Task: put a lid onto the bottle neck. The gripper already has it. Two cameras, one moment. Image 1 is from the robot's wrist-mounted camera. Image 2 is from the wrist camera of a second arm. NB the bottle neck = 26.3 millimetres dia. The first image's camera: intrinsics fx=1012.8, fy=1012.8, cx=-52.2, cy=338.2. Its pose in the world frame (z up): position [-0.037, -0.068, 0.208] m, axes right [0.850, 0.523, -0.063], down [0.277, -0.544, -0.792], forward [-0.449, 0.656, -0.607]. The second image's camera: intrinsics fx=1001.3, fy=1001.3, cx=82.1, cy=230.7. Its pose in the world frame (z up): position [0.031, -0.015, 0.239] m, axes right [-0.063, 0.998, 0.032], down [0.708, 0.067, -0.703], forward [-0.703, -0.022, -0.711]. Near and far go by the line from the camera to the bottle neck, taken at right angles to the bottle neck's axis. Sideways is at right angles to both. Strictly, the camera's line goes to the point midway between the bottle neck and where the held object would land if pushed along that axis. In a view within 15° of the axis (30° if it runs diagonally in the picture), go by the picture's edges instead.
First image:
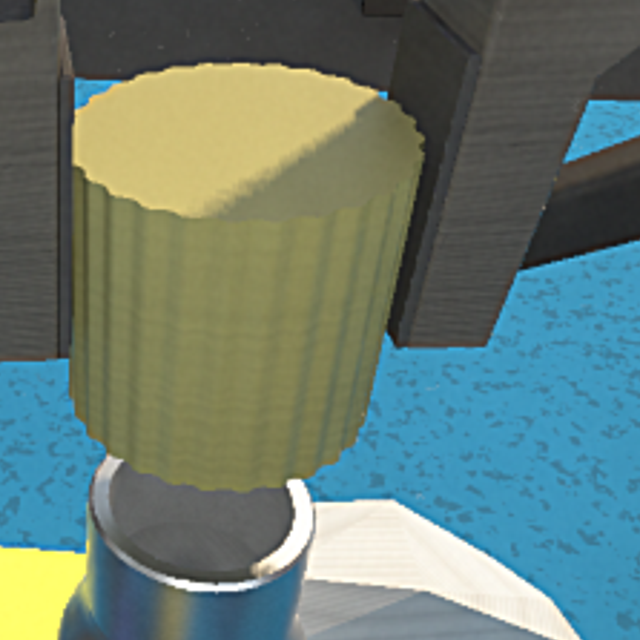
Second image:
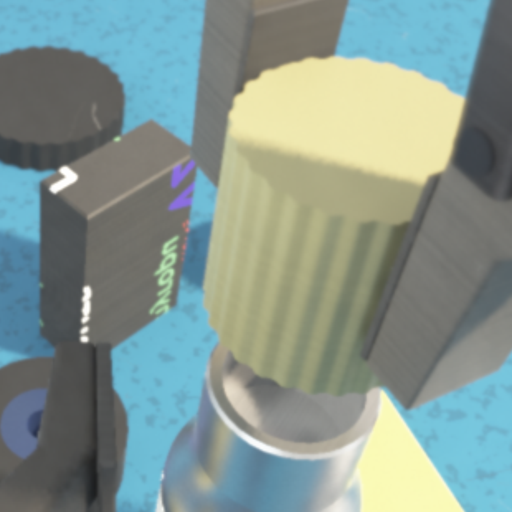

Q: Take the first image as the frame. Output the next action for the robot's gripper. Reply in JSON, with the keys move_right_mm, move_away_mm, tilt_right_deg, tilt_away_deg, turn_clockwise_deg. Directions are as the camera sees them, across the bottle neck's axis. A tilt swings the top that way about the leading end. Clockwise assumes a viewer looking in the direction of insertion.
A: {"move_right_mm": 0.1, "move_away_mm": 0.2, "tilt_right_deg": 1, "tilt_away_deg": 1, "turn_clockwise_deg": 0}
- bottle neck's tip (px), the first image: (200, 499)
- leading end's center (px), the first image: (213, 387)
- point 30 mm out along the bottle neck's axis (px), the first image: (226, 290)
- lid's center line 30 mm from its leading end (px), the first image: (237, 132)
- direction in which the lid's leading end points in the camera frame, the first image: [0.09, 0.79, 0.61]
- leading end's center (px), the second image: (315, 304)
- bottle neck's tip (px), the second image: (293, 381)
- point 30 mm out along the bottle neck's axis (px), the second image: (336, 241)
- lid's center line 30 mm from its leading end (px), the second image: (362, 132)
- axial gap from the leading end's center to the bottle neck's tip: 1.75 cm
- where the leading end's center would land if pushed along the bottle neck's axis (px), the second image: (292, 380)
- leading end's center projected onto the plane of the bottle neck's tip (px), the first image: (199, 500)
